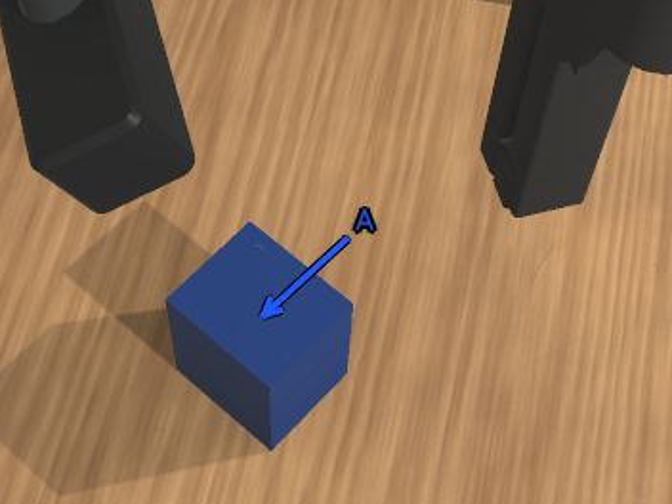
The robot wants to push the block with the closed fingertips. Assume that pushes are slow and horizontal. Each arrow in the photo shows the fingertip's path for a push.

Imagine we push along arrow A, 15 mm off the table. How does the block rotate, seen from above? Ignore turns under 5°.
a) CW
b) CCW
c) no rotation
b
